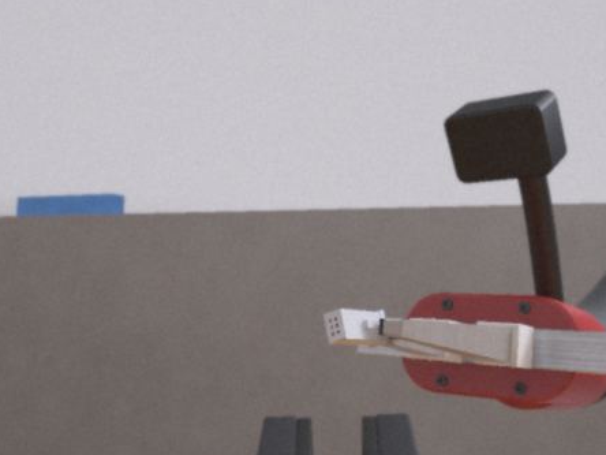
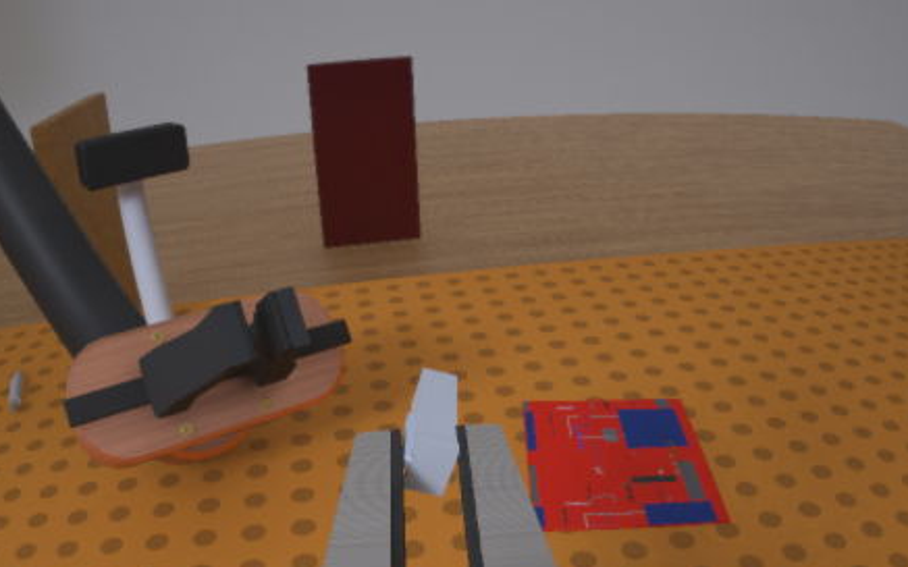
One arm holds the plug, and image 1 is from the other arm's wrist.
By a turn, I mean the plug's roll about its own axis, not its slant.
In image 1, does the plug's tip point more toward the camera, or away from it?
Toward

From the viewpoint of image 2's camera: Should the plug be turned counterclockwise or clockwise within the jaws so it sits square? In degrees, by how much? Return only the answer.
Counterclockwise, 17.9°
